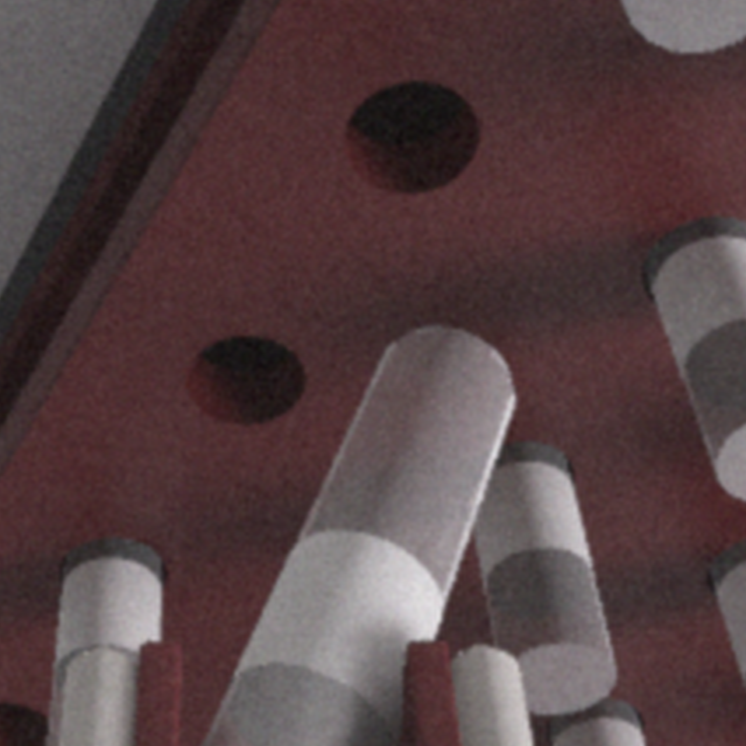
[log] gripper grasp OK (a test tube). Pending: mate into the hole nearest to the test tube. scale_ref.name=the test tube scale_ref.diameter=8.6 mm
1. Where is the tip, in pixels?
(449, 375)
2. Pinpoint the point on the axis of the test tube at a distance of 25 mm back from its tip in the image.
(325, 684)
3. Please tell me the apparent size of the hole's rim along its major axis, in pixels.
136 px
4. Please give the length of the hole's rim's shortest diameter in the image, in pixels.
112 px
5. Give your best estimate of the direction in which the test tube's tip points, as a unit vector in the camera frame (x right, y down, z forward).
[0.35, -0.56, 0.75]
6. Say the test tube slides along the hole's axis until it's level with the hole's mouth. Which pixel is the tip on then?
(417, 187)
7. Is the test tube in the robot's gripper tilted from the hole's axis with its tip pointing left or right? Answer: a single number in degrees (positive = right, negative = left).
+21
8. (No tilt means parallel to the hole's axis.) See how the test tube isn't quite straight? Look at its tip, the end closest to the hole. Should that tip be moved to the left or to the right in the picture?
Left
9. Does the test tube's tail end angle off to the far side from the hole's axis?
No
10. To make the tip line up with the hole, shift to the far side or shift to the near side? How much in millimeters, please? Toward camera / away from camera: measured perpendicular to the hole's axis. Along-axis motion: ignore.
Near side, 4 mm
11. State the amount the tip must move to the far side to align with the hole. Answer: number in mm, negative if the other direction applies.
-4
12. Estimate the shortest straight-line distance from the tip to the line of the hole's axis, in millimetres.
4 mm
